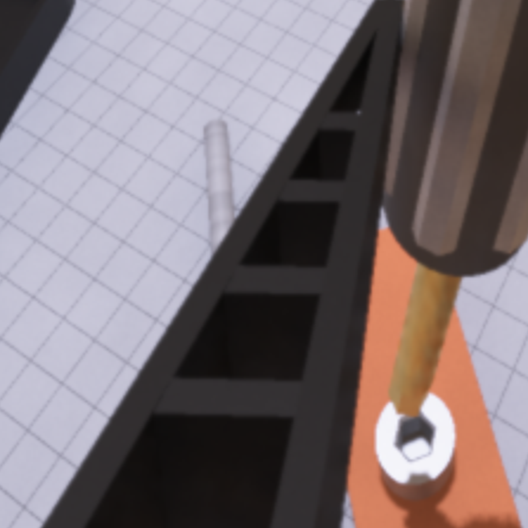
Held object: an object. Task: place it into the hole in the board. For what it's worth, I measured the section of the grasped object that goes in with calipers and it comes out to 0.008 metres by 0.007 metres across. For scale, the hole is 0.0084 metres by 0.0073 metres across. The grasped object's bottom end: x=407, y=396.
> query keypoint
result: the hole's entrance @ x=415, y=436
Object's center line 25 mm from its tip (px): x=423, y=336
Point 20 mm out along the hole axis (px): x=412, y=401
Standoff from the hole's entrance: 32 mm
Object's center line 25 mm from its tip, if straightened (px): x=403, y=343
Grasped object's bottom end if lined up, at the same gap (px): x=410, y=378
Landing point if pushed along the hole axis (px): x=412, y=453
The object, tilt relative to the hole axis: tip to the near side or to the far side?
Near side
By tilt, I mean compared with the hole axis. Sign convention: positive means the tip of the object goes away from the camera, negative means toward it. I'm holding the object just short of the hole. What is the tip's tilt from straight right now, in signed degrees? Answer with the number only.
-2
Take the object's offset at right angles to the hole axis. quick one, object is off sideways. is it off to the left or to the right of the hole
to the left
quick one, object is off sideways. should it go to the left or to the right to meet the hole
to the right
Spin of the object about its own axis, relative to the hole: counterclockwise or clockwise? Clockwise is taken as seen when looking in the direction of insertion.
Clockwise
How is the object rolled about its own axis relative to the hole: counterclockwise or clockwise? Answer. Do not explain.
Clockwise
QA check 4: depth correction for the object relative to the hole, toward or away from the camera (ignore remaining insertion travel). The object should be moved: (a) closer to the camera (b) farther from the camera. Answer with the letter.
b
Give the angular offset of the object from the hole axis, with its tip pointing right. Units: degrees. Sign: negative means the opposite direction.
-9
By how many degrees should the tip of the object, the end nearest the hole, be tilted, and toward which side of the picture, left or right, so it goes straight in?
9° to the right
